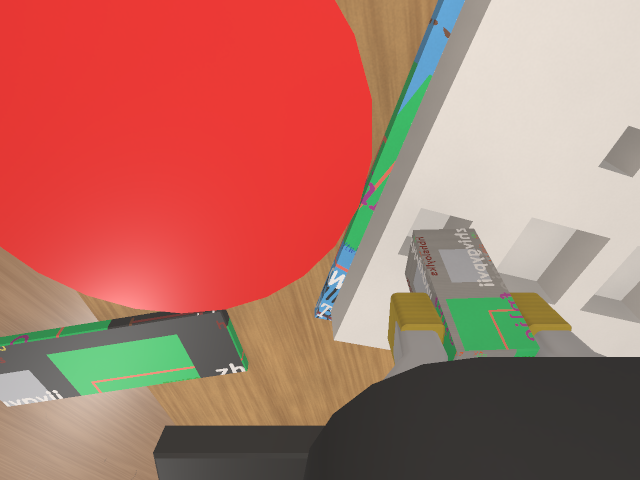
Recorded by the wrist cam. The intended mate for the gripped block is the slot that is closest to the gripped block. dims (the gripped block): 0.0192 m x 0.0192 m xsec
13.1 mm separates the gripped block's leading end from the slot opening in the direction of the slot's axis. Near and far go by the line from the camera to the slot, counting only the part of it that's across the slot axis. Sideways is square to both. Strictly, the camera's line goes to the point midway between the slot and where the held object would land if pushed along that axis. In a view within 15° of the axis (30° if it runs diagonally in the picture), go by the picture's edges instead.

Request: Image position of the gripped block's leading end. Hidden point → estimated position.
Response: (437, 251)
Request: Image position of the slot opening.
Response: (434, 238)
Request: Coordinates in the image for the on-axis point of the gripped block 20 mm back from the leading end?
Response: (456, 297)
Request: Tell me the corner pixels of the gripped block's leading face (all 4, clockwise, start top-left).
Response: (414, 230), (471, 228), (458, 270), (405, 271)
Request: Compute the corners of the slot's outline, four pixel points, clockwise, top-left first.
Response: (421, 207), (473, 221), (446, 265), (397, 254)
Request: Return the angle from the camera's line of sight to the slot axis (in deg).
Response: 38
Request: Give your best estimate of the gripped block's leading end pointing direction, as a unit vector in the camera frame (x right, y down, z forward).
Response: [-0.04, -0.64, 0.77]
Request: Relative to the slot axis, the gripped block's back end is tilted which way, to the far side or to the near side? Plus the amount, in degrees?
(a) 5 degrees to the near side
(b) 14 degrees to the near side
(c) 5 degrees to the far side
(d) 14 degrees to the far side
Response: c
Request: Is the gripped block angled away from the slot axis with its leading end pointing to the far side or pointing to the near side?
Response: Near side
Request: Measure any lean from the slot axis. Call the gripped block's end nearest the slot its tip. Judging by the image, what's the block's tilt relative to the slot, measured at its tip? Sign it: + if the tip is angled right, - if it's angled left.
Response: 3°
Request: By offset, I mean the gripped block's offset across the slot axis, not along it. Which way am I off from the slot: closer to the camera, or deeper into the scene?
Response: Closer to the camera.
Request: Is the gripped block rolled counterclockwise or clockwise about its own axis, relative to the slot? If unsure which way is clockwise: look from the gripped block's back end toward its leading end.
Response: Counterclockwise
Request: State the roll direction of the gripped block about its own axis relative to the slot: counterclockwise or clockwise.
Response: Counterclockwise
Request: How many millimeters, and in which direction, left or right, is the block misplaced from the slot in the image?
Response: 1.1 mm, left
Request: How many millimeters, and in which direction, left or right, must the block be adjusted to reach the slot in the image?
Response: 1.1 mm, right
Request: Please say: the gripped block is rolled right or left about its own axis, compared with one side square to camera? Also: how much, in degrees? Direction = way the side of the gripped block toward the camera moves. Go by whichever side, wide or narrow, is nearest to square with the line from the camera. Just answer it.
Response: 26 degrees right
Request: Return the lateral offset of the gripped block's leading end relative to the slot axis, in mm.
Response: 5.0
